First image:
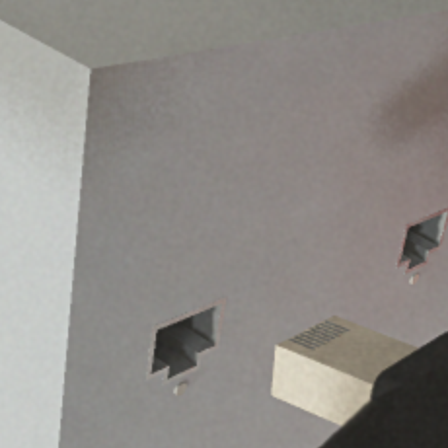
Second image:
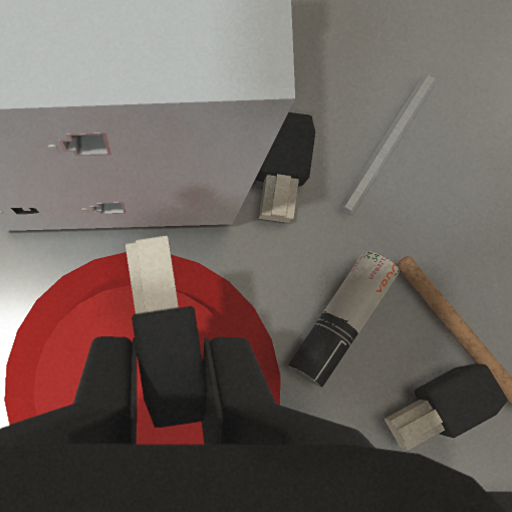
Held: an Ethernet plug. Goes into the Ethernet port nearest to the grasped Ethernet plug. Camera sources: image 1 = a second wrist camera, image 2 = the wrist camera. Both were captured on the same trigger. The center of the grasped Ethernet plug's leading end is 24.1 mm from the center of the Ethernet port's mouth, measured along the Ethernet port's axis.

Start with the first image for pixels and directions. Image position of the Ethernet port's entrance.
(186, 338)

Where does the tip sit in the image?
(301, 353)

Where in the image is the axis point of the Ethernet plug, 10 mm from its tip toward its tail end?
(371, 382)

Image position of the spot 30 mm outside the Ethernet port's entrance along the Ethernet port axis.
(353, 445)

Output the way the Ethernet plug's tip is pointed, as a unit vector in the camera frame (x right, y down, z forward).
[-0.87, -0.32, 0.38]

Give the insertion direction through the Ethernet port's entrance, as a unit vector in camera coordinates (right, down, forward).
[-0.81, -0.45, 0.38]

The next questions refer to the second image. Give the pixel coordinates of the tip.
(150, 241)

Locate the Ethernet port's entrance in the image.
(89, 144)

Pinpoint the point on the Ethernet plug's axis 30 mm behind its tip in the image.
(171, 380)

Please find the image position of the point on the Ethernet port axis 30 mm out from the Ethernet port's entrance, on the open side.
(91, 274)

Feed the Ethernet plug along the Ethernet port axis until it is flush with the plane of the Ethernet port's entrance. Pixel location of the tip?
(148, 131)

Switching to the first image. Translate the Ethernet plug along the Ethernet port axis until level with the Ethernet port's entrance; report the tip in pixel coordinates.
(160, 266)

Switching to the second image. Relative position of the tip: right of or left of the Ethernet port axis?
Right

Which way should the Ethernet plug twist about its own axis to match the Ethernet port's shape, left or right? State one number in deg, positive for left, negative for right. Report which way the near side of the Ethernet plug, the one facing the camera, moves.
2

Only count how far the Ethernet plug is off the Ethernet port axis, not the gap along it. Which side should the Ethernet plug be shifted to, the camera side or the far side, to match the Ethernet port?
The far side, 7.8 mm.

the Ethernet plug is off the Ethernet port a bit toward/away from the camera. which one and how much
toward, 7.8 mm

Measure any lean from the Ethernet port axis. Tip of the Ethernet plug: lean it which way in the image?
Right

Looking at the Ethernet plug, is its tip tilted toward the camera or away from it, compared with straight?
toward

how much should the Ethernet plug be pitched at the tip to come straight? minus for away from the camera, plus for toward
-4°
